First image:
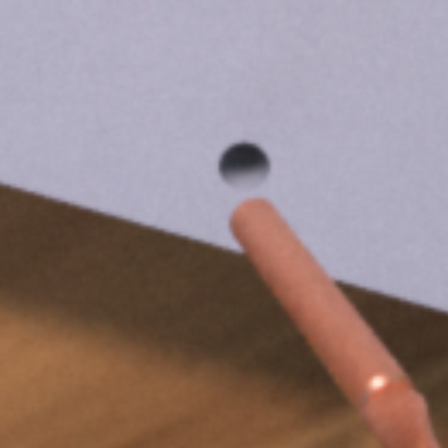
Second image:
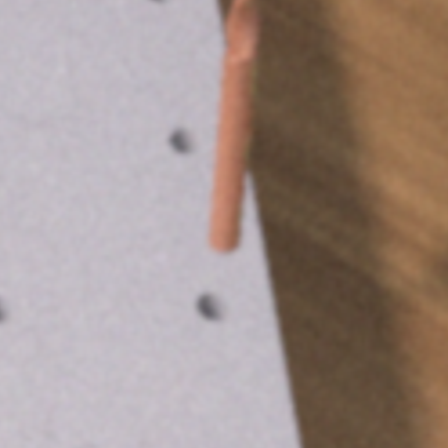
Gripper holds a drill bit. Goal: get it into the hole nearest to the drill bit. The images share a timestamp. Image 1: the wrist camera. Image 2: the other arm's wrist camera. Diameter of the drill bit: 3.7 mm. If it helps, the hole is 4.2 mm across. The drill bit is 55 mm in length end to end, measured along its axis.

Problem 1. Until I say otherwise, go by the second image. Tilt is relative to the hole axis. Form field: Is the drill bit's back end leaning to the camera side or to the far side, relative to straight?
The back end leans 17.4° to the far side.
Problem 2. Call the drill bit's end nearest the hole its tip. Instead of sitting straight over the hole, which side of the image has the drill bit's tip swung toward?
Right
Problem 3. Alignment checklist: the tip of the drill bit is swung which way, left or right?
right
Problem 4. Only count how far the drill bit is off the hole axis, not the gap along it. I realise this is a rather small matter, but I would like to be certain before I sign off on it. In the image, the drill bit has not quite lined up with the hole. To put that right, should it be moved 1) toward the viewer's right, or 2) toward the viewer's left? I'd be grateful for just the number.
1
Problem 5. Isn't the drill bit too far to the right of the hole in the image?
No
